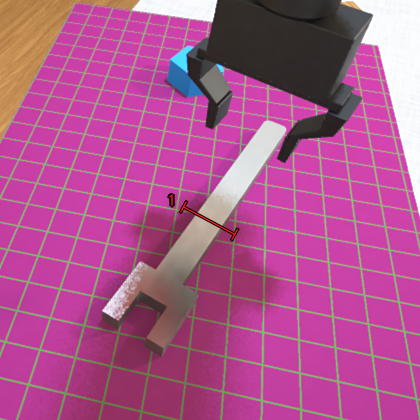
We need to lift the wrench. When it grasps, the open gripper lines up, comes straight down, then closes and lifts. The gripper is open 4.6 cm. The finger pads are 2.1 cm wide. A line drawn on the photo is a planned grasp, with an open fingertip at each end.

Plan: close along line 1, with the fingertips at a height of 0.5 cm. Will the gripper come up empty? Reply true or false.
false
